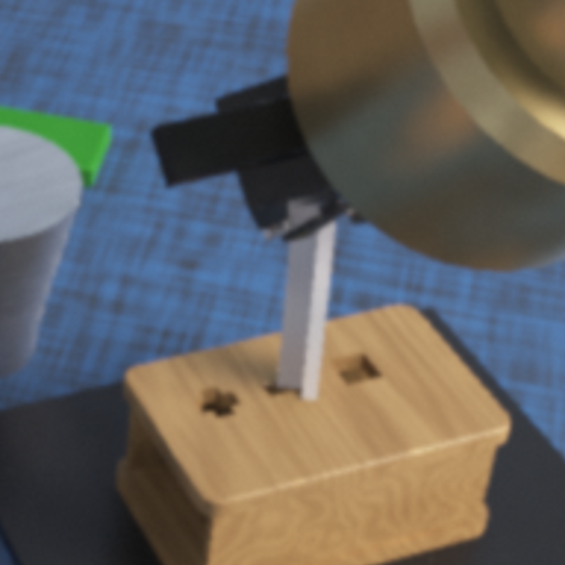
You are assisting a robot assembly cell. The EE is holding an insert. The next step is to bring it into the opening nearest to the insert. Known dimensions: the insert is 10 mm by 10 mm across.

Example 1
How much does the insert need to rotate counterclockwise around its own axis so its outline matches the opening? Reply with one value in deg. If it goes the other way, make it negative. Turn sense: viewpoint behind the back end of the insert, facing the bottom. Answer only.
31

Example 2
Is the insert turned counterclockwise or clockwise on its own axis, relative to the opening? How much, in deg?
31 deg clockwise

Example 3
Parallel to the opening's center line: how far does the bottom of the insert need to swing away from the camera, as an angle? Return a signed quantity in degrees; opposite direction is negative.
0

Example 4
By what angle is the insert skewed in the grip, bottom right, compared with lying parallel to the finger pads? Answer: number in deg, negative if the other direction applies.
0
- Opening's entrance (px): (287, 385)
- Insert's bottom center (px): (297, 385)
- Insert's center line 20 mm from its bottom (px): (303, 323)
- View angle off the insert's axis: 50 deg
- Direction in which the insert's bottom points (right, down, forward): [0.04, 0.81, 0.59]
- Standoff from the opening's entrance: 0 mm
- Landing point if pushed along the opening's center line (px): (297, 387)
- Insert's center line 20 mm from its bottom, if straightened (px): (306, 324)
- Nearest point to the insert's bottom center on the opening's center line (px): (287, 384)
